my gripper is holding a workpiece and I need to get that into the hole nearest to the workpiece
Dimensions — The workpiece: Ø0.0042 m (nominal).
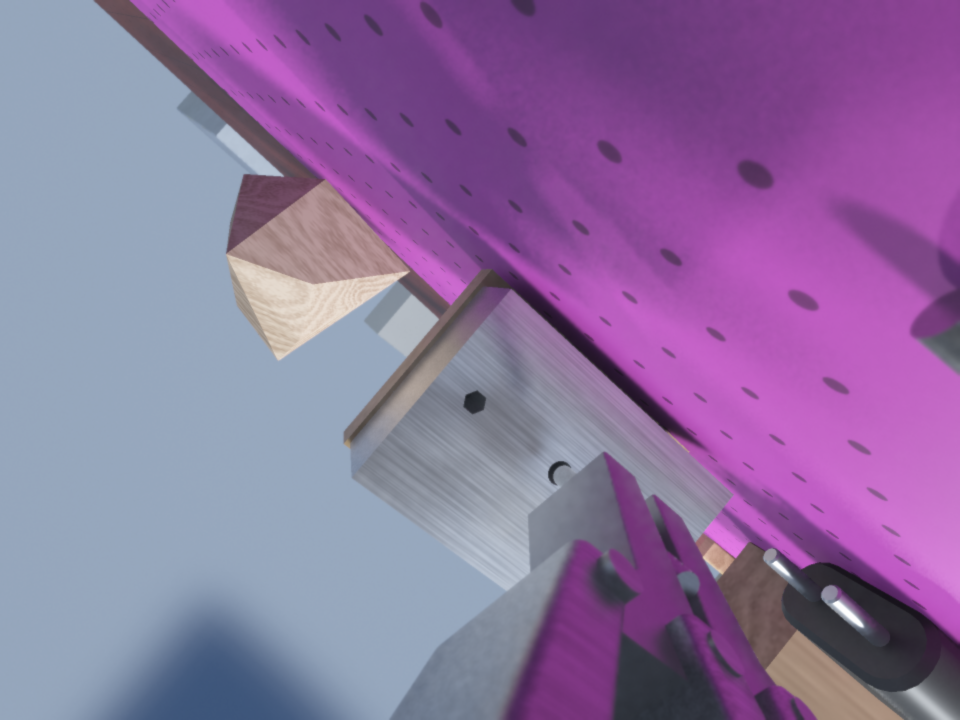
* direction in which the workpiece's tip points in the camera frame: [-0.23, -0.14, 0.96]
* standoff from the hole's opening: 9 mm

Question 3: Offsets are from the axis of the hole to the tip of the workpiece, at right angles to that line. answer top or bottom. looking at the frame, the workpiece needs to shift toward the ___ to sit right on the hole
bottom

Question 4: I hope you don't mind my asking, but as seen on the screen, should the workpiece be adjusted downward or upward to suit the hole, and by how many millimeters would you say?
Downward, 3 mm
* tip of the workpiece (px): [563, 475]

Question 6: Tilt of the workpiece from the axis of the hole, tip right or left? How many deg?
0°

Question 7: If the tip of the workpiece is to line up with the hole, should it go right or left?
right

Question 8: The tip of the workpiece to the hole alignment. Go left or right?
right
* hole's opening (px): [559, 473]

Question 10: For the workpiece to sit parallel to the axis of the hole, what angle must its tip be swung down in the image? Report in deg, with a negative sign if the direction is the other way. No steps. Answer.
0
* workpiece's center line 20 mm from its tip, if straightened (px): [607, 515]
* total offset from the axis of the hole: 4 mm
